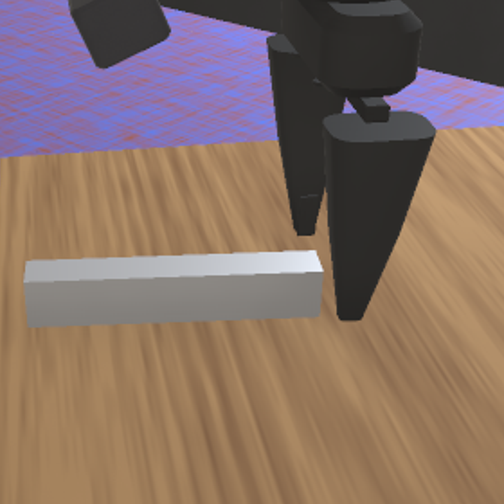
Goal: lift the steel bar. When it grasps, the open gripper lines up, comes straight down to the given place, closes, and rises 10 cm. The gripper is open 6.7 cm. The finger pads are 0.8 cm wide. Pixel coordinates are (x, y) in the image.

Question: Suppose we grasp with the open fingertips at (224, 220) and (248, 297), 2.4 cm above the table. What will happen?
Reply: The fingers miss it, and close on air.
